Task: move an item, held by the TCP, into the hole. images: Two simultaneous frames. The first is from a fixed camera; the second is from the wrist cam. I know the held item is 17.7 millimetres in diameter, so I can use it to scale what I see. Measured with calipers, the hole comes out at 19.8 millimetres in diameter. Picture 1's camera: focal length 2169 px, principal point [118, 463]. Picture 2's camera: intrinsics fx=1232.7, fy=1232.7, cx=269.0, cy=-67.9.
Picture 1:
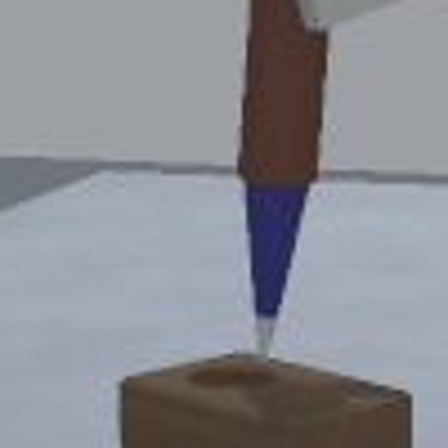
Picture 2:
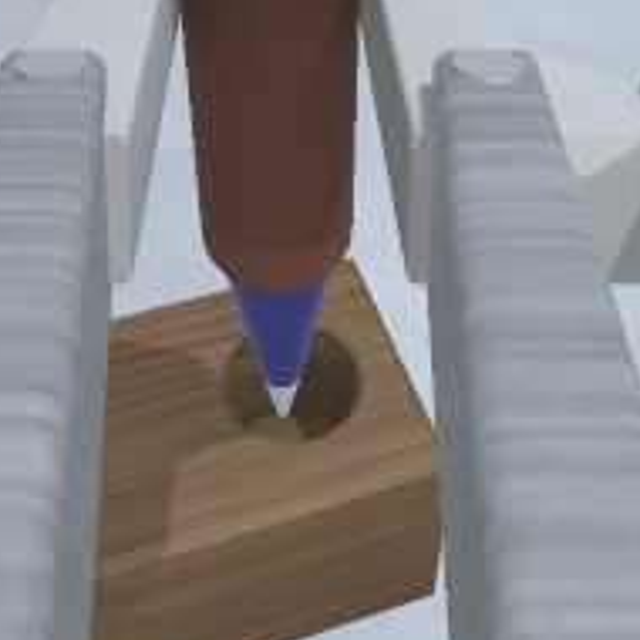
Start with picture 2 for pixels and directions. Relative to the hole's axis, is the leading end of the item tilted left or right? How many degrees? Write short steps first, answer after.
Leading end at [282, 410]
50 mm back along its center line: [275, 175]
If it were straight, that would be at [285, 150]
The difference has a component of 9.4 px left
At about 8.82 px/mm, that's 9.4 / 8.82 = 1.1 mm
Its back end leans asin(1.1 / 50) = 1° that way, so its leading end points right
So: Right, 1 deg
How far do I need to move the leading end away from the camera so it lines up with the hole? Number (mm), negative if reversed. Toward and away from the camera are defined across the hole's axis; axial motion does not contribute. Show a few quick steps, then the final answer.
Picture 2: leading end at [282, 410], hole at [290, 375]
Picture 1: leading end at [262, 359], hole at [229, 375]
Let g be the gap along the axis, d the offset away from picture 2's camera, and s the offset to the right in picture 2
s ≈ -1.1 mm
In picture 2 it looks -4.5 mm out along the axis: 0.58 g + 0.82 d = -4.5
In picture 1 it looks 3.6 mm out along the axis: 0.97 g - 0.1 d + 0.23 s = 3.6
Solving: g = 3.2 mm, d = -7.7 mm
So: 7.7
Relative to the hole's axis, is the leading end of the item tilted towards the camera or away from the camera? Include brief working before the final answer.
If it were straight, the item would be seen about 34° from end-on
It's seen about 29° from end-on
Its back end leans 34 - 29 = 5° towards the camera, so its leading end points away from the camera
So: Away
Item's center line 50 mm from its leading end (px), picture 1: [280, 136]
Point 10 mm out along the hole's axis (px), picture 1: [229, 332]
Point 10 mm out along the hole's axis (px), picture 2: [291, 332]
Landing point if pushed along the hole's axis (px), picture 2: [282, 423]
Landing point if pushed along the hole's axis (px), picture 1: [262, 373]
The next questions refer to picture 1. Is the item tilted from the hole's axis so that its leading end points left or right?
Left
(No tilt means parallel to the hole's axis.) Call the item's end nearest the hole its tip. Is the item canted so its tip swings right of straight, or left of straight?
Left
